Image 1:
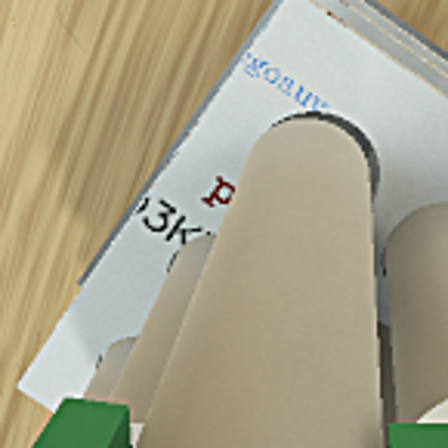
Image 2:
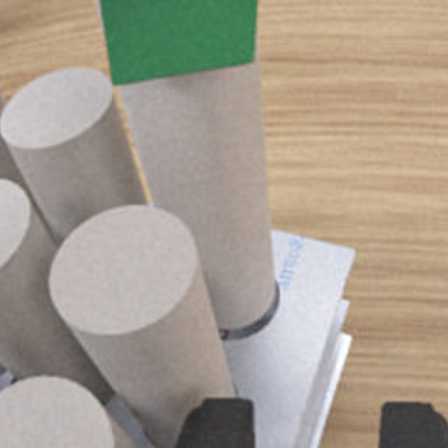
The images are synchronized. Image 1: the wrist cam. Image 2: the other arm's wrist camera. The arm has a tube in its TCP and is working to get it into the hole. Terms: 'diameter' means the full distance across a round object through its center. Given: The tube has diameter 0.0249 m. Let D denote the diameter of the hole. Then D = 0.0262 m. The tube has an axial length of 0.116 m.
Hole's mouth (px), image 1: [314, 173]
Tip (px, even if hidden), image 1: [307, 176]
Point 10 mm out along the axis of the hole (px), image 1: [312, 192]
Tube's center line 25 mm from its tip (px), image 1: [298, 227]
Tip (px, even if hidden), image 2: [230, 290]
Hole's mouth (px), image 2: [232, 297]
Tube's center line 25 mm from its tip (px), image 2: [219, 236]
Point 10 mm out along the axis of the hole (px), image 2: [228, 277]
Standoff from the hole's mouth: 1.3 mm
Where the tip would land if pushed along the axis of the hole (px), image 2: [230, 293]
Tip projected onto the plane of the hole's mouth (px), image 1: [307, 174]
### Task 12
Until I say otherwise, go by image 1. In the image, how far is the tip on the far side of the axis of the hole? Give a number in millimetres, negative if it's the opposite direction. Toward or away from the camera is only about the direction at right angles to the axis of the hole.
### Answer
0.3
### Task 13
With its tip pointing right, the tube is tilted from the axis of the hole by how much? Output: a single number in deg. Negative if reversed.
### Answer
0.0
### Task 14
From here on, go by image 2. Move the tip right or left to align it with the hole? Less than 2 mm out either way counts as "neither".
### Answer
neither
